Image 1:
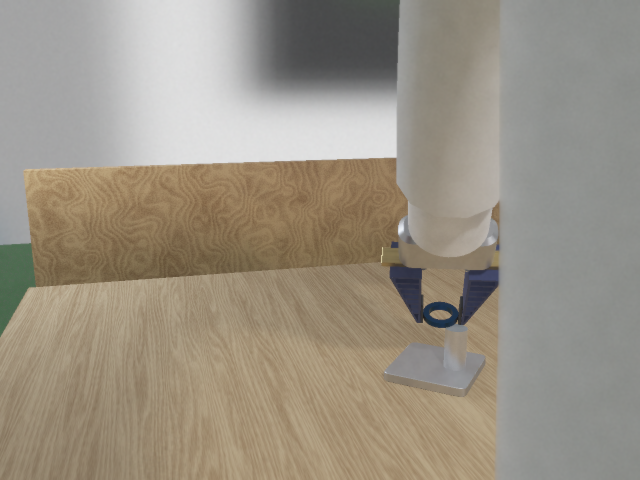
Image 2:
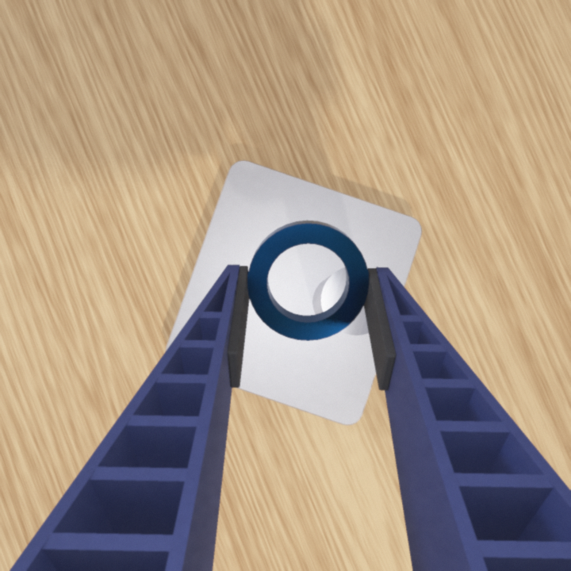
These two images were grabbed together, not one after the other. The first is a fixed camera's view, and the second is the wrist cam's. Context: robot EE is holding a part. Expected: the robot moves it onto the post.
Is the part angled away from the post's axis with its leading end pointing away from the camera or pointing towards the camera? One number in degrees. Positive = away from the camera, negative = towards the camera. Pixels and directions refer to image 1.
+19
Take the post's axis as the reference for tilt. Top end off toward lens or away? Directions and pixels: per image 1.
toward
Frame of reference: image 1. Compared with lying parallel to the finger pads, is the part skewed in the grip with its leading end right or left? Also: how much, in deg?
Can't tell exactly from this view: somewhere between 30° left and 8° right. I'd look again from closer, or from another side.
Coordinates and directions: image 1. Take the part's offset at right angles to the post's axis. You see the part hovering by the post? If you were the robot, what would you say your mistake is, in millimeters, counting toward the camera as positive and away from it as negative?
-4.9 mm
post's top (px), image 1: (456, 327)
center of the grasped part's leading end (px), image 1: (440, 317)
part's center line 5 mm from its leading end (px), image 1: (440, 312)
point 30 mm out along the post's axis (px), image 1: (458, 297)
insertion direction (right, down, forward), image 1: [0.00, 0.97, 0.24]
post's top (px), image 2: (356, 300)
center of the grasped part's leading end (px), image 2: (307, 278)
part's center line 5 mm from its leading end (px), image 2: (307, 283)
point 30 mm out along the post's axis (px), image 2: (377, 297)
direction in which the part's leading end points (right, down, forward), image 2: [0.01, -0.27, 0.96]
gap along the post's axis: 7.7 mm
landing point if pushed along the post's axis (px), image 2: (305, 280)
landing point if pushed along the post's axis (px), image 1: (440, 324)
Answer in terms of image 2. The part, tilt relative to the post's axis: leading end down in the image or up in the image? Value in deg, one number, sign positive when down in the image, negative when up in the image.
-19
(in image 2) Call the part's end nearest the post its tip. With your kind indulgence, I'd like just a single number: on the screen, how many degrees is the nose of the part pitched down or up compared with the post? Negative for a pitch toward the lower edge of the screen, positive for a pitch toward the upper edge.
+19°
